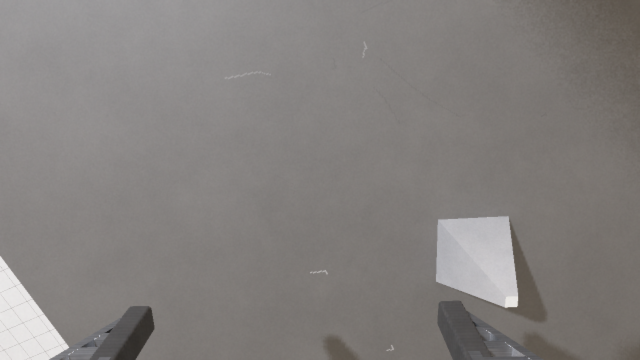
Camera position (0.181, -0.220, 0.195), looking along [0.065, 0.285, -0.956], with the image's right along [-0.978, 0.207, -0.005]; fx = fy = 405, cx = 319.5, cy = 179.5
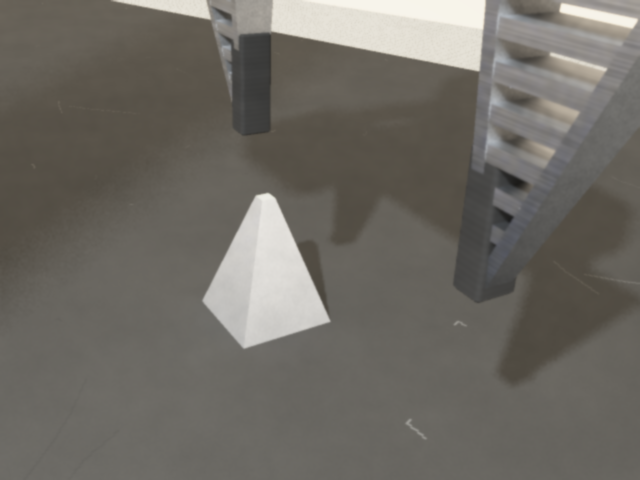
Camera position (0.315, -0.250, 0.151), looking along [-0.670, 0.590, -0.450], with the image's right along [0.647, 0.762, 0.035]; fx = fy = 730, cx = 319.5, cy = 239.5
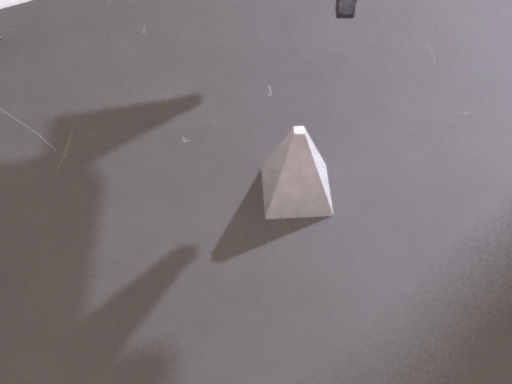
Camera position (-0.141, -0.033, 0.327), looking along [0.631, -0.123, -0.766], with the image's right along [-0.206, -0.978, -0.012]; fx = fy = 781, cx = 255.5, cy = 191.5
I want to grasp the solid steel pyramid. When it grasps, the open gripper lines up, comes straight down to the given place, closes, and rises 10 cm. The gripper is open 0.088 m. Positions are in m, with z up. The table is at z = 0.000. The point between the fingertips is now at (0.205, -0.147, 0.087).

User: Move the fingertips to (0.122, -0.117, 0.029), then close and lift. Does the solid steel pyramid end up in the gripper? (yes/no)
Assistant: yes
